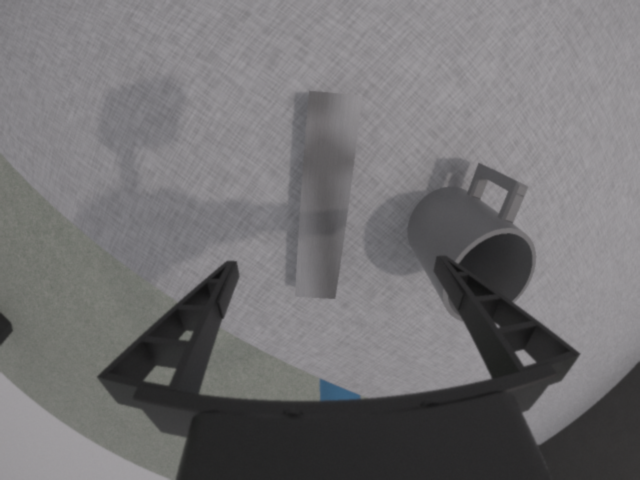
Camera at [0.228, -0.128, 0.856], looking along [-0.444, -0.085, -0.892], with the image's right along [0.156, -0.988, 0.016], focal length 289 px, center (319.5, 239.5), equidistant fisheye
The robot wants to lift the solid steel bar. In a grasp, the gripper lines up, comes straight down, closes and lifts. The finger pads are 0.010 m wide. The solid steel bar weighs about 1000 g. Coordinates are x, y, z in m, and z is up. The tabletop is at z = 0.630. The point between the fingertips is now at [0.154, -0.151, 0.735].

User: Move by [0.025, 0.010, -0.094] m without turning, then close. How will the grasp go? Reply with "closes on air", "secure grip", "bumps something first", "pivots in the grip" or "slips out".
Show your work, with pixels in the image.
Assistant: Open fingertips: [256, 172] and [388, 170]
Their height above the table: 0.012 m
Way in: clear.
The fingers overlap it by 0.010 m from their tips.
Width at the pads: 0.037 m
Once gripped, the pads press on it about 5° from head-on.
Weight: about 1000 g
Center of mass: [323, 203], 0.027 m horizontally from the middle of where it's gripped
That's more twist than the pads can resist.
Answer: pivots in the grip

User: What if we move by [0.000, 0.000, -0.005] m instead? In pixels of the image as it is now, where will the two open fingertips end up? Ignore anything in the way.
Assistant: [240, 263] and [431, 259]

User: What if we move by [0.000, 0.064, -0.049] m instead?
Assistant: [167, 216] and [313, 210]

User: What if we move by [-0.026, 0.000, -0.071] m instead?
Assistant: [259, 246] and [391, 244]

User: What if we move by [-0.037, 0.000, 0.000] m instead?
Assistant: [238, 321] and [412, 317]

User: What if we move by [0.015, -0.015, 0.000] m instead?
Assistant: [268, 245] and [467, 241]

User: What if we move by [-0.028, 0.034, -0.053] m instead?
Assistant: [209, 254] and [349, 251]

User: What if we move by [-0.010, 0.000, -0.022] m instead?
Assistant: [246, 262] and [416, 258]

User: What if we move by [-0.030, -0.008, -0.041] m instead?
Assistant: [263, 274] and [410, 271]
